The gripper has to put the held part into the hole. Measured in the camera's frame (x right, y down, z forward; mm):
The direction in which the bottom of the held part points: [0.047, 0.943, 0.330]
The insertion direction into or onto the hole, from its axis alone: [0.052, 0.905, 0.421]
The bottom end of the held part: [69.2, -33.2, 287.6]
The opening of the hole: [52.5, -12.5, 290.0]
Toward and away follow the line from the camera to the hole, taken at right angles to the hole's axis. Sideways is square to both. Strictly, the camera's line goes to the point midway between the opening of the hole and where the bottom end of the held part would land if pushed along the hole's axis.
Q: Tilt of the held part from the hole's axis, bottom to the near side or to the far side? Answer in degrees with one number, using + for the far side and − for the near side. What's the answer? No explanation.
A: -6
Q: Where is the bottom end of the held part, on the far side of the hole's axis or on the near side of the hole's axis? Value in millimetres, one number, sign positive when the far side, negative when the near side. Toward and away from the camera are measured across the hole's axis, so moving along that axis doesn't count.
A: +10
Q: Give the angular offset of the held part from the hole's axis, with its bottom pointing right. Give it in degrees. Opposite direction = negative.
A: +1
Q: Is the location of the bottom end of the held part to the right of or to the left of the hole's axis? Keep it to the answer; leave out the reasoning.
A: Right
